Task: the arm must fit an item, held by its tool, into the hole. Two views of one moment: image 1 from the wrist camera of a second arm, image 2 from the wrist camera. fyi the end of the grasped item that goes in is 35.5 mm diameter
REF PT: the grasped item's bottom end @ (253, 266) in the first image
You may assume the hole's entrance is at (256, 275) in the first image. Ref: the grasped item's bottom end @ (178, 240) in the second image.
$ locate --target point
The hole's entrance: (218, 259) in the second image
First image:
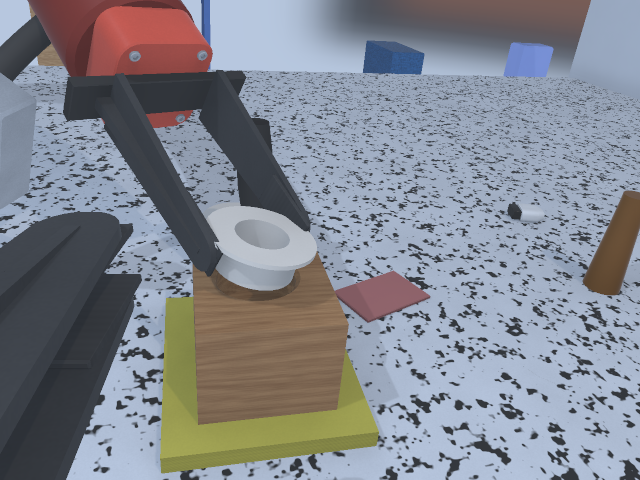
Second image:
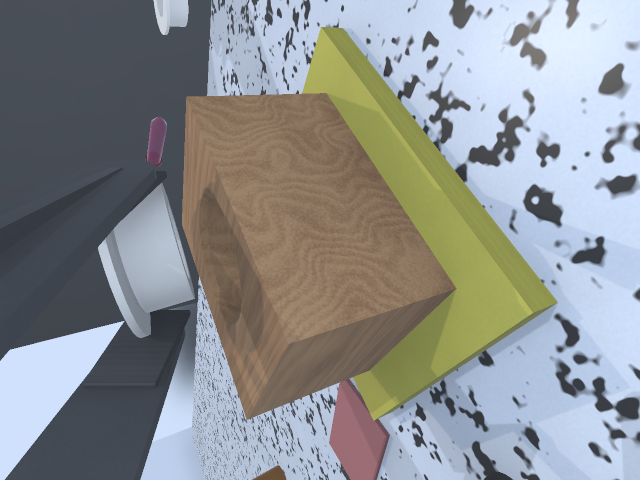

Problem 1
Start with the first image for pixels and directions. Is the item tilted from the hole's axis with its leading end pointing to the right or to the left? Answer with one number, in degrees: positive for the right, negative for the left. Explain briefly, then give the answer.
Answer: Leading end at (253, 266)
10 mm back along its center line: (259, 246)
If it were straight, that would be at (254, 245)
The difference has a component of 4.8 px to the right
At about 2.36 px/mm, that's 4.8 / 2.36 = 2.0 mm
Its back end leans asin(2.0 / 10) = 12° that way, so its leading end points to the left
Answer: -12

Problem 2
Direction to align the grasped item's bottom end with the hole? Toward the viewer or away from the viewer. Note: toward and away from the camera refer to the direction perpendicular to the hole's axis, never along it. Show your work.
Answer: The first image: leading end at (253, 266), hole at (256, 275)
The second image: leading end at (178, 240), hole at (218, 259)
Let g be the gap along the axis, d the offset away from the first image's camera, and s the offset to the right in the first image
s ≈ -1.3 mm
In the first image it looks 4.1 mm out along the axis: 0.84 g + 0.53 d = 4.1
In the second image it looks -7.7 mm across the axis (down is positive): 0.92 d + 0.4 s = -7.7
Solving: g = 9.8 mm, d = -7.8 mm
Answer: Away
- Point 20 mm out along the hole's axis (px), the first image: (257, 236)
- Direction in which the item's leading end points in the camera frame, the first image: [-0.29, 0.84, 0.45]
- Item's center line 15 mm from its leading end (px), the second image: (124, 254)
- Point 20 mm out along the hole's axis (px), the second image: (147, 273)
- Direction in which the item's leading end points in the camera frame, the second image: [0.92, -0.26, 0.28]
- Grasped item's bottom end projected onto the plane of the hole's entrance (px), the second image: (211, 234)
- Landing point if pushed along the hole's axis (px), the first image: (252, 284)

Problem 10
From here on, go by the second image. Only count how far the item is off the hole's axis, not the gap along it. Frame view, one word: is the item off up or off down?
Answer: up
